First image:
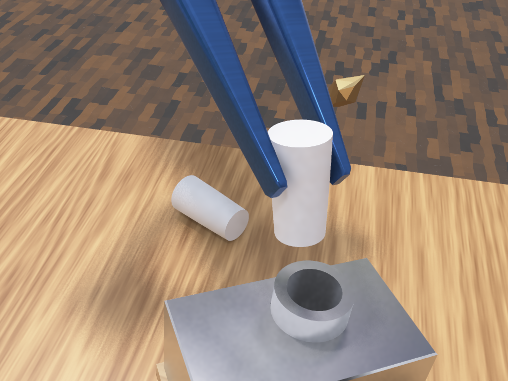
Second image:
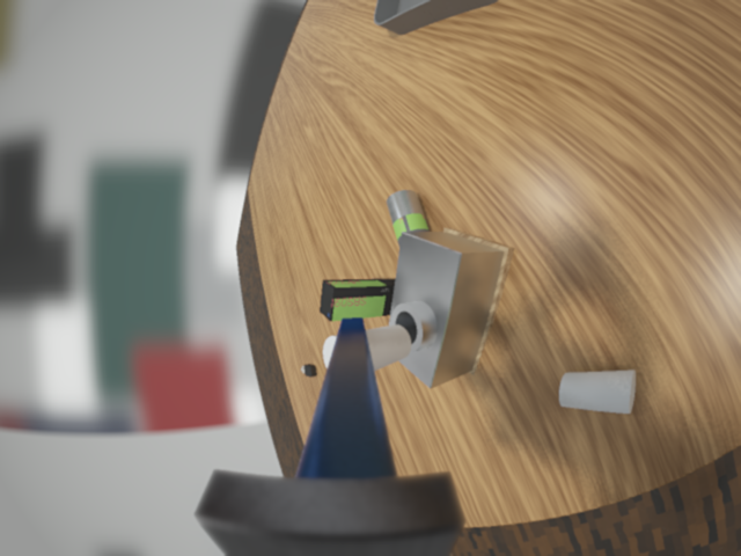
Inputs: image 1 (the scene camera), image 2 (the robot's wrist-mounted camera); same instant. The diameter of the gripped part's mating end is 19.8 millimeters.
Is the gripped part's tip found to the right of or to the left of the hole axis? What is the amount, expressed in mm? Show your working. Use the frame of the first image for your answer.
Tip at (299,231), hole at (314,289)
Gap along the axis ≈ 16.2 mm
Pushed straight in, it lands at (293,264)
Its miss has a component of 25.6 px to the left
Scale that way ≈ 2.76 px/mm
Offset = 25.6 / 2.76 = 9.3 mm
So: 9.3 mm left
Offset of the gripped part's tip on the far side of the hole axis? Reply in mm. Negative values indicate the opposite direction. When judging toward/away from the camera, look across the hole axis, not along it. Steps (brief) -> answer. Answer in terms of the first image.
The first image: tip at (299,231), hole at (314,289)
The second image: tip at (397,341), hole at (405,328)
Let g be the gap along the axis, d the offset away from the first image's camera, and s the offset to the right in the first image
s ≈ -9.3 mm
In the first image it looks 18.3 mm out along the axis: 0.7 g + 0.72 d + 0.02 s = 18.3
In the second image it looks 5.6 mm out along the axis: 0.8 g - 0.22 d + 0.56 s = 5.6
Solving: g = 16.2 mm, d = 9.9 mm
So: 9.9
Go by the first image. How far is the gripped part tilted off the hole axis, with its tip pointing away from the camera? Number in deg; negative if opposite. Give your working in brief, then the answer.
If it were straight, the gripped part would be seen about 49° from end-on
It's seen about 55° from end-on
Its tail end leans 55 - 49 = 6° further from the camera, so its tip points nearer to the camera
So: -6
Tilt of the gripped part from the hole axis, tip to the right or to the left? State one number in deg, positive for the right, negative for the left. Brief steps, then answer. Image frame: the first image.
Tip at (299,231)
30 mm back along its center line: (300,156)
If it were straight, that would be at (313,162)
The difference has a component of 14.5 px to the left
At about 3.07 px/mm, that's 14.5 / 3.07 = 4.7 mm
Its tail end leans asin(4.7 / 30) = 9° that way, so its tip points to the right
So: 9
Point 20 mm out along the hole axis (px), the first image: (324,248)
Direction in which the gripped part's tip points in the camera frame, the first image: [0.04, 0.86, 0.51]
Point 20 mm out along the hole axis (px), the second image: (377,334)
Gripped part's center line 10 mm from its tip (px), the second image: (384,346)
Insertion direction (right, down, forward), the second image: [0.86, -0.10, 0.50]
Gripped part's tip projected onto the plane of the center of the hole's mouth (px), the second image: (421,335)
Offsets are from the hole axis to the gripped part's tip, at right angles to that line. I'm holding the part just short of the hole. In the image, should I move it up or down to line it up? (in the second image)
up
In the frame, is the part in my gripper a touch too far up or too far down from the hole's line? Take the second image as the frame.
down
